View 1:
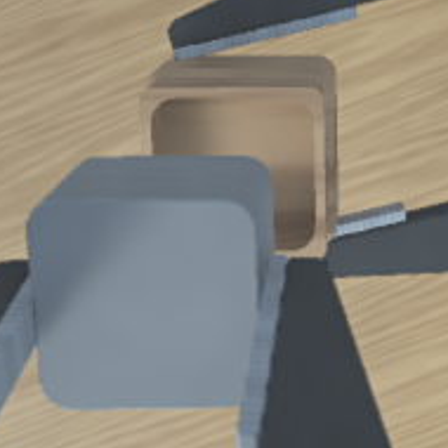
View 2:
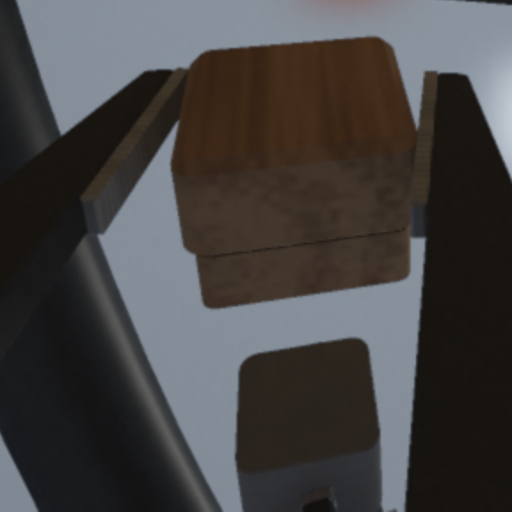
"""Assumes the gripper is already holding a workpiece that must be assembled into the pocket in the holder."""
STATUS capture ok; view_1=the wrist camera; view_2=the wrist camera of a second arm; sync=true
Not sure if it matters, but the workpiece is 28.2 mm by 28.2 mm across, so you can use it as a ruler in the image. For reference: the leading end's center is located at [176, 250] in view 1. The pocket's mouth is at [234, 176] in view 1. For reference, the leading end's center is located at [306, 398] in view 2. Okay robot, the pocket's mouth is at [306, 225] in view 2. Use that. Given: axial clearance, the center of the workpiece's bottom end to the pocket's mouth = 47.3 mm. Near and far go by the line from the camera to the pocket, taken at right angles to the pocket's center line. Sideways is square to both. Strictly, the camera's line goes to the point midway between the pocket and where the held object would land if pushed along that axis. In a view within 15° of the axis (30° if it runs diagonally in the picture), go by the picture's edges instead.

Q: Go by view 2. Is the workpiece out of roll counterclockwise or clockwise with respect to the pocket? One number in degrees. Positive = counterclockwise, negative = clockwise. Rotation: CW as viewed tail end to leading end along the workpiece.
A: 0
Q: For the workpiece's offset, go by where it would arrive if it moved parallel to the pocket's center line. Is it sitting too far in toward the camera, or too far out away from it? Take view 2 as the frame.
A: Too far out away from it
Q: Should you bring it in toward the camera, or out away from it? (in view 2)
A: In toward the camera
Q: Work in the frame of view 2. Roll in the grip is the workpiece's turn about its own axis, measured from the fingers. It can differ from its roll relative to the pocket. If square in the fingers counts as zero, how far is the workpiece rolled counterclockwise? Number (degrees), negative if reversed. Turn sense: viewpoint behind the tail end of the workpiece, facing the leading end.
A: 0
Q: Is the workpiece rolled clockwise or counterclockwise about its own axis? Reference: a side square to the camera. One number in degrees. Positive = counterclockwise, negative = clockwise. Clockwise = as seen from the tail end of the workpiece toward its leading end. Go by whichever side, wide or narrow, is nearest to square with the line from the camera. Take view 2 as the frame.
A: 2
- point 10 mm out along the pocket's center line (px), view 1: [227, 191]
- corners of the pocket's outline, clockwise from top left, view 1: [148, 98], [313, 97], [316, 251], [158, 253]
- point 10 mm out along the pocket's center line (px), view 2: [309, 267]
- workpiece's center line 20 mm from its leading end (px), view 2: [312, 462]
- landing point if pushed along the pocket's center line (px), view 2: [291, 219]
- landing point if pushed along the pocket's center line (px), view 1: [222, 163]
